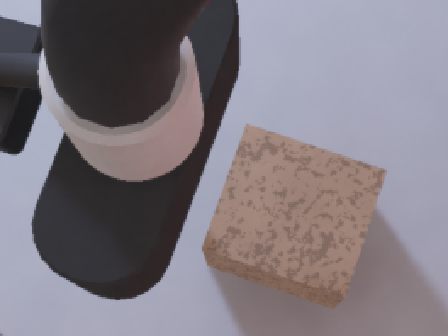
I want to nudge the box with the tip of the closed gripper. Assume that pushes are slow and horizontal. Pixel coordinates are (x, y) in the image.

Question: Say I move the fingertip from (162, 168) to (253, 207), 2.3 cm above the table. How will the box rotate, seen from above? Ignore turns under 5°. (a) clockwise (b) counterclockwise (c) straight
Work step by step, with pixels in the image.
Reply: In the image, it goes mostly right.
The center of mass is at (291, 221). Projected to the push's height, it's at (290, 225).
The push's line passes through the center of mass.
Pushing right, through the center of mass, slides it with almost no turn.
Answer: c
